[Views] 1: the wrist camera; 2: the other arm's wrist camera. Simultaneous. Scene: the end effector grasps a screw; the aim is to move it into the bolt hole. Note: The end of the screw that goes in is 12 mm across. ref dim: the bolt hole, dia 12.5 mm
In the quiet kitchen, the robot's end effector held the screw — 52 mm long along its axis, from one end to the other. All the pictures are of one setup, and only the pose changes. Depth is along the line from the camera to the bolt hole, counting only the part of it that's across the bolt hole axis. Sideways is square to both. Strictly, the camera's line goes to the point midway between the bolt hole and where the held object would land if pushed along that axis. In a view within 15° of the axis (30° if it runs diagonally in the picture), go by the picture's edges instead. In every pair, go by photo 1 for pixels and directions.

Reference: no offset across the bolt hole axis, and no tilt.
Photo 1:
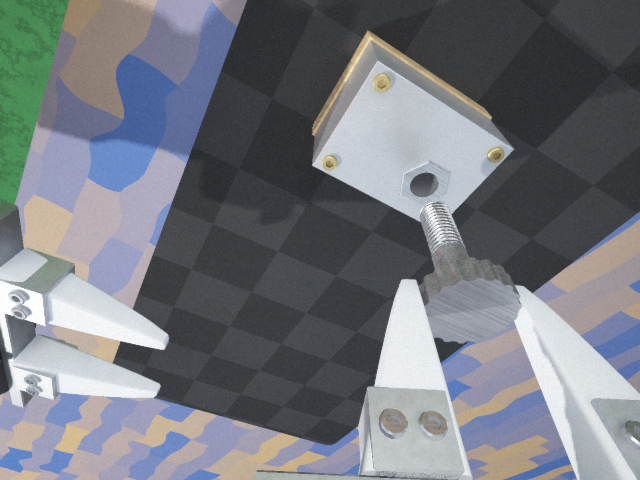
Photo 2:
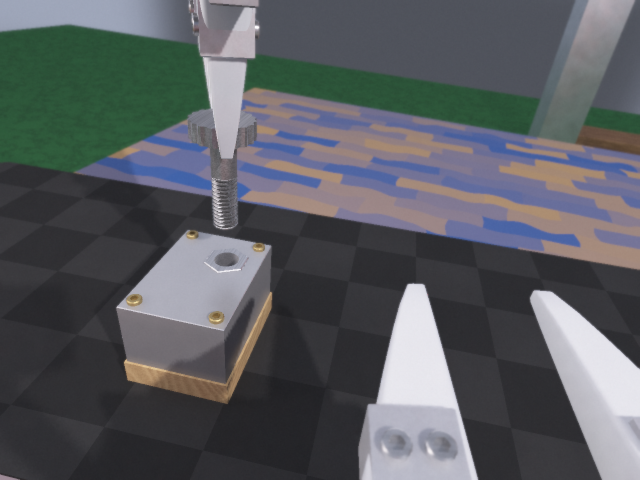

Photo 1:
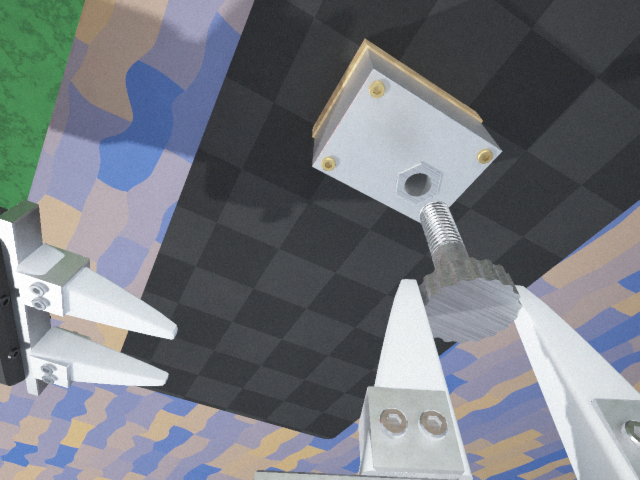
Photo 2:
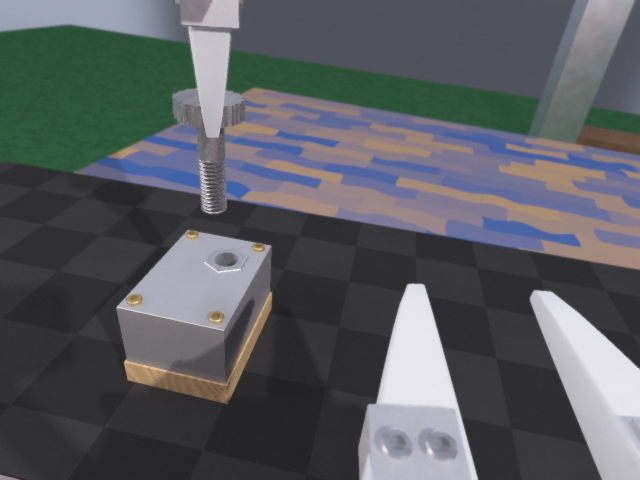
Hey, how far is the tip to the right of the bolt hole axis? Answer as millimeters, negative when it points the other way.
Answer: 2.5

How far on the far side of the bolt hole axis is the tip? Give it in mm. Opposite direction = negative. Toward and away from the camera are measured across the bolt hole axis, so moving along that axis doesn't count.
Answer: -4.4
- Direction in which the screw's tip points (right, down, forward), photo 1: [0.03, -0.63, 0.78]

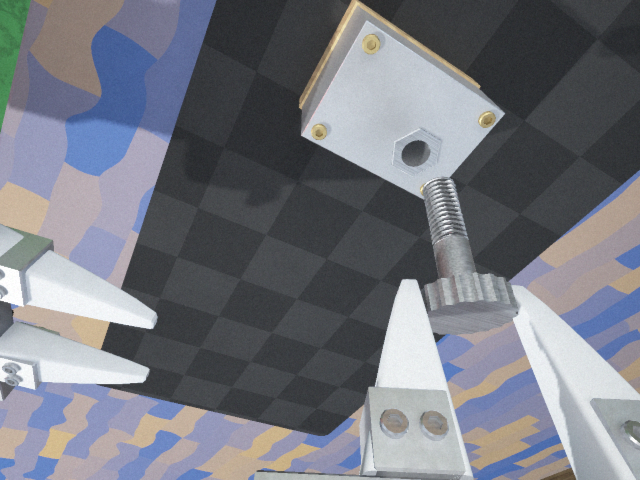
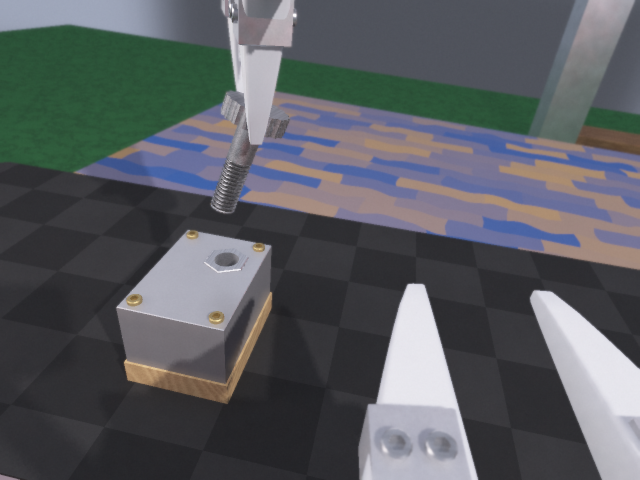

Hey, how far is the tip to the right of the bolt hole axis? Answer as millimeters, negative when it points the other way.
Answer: 2.2

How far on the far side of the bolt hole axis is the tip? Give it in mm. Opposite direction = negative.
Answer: 0.0
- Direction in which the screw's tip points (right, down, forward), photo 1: [0.00, -0.85, 0.53]

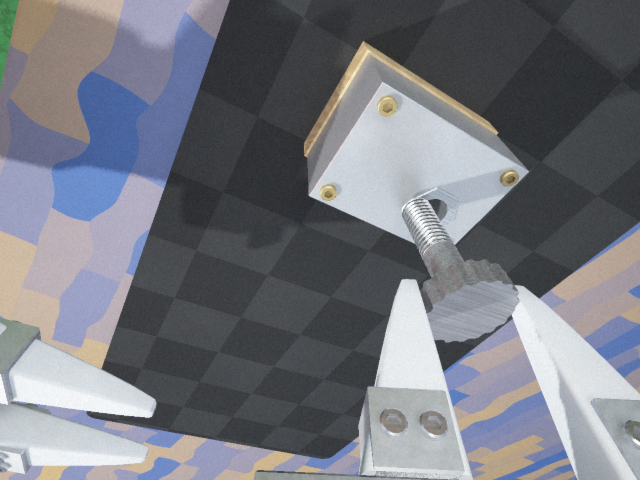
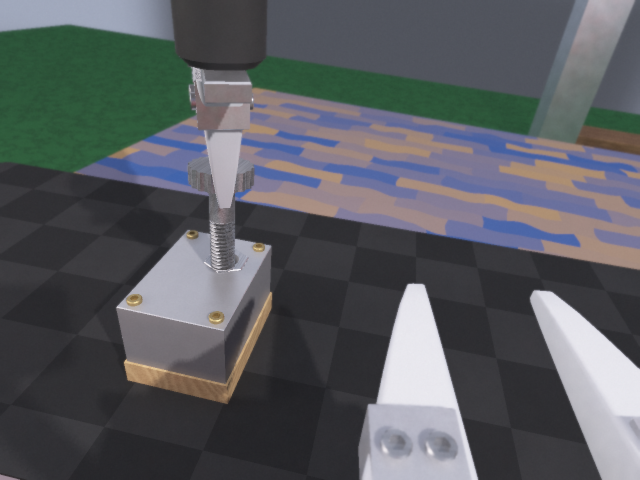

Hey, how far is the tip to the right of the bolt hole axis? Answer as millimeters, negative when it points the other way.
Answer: -5.4

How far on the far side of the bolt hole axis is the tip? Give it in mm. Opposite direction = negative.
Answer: -6.0
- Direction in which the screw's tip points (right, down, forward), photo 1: [-0.14, -0.66, 0.74]

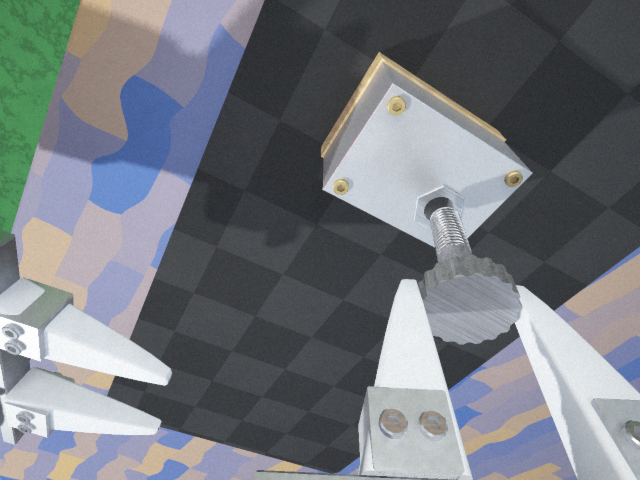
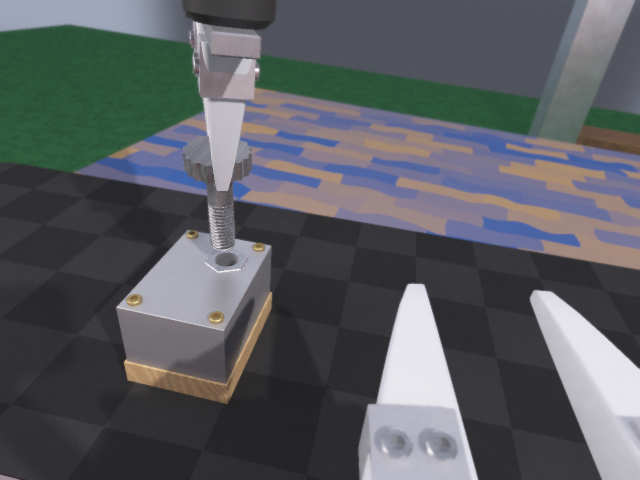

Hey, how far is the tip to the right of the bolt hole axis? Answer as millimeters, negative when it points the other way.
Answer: 0.7

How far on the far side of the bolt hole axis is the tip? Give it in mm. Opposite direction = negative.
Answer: -1.4
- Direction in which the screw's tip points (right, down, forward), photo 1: [0.13, -0.56, 0.82]

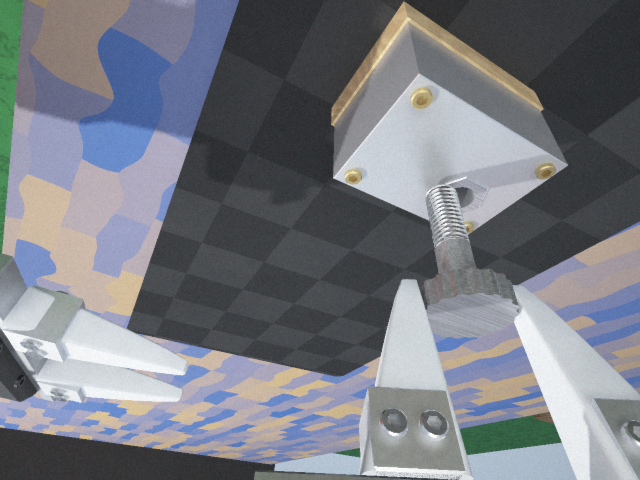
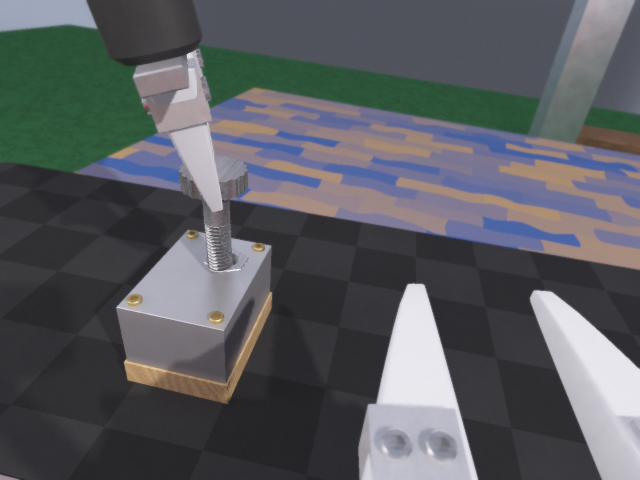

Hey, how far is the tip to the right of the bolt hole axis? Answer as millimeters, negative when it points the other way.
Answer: -5.9

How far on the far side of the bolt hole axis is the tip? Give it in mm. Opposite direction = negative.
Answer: -6.9
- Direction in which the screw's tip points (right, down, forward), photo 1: [0.04, -0.78, 0.62]
